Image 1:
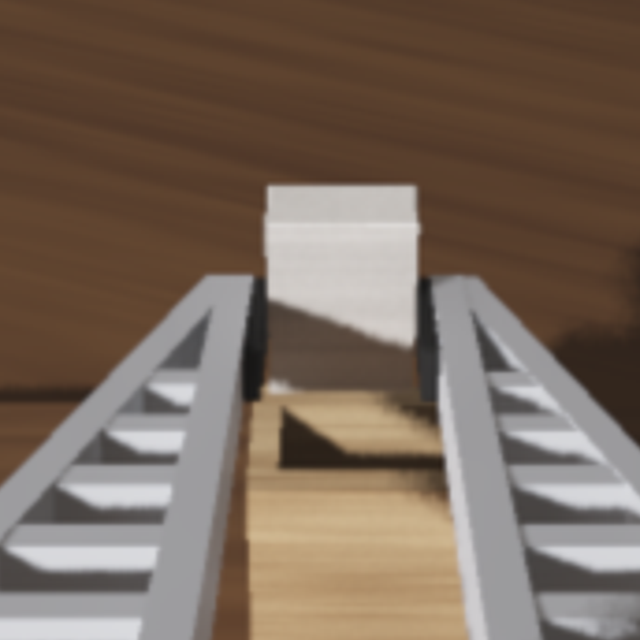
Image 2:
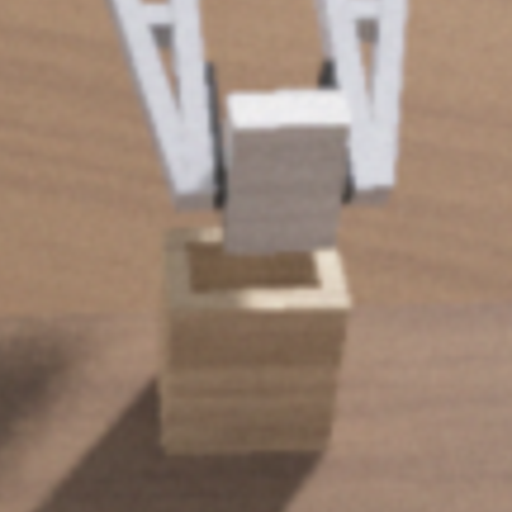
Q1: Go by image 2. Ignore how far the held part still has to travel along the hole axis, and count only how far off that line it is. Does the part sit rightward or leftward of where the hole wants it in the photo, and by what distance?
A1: Rightward, 2.7 mm

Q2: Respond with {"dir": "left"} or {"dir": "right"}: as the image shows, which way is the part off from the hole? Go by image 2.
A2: {"dir": "right"}

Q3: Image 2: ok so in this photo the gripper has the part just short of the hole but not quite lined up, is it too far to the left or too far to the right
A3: too far to the right

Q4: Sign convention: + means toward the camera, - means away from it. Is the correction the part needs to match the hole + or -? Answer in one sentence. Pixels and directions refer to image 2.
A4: The correction is -.
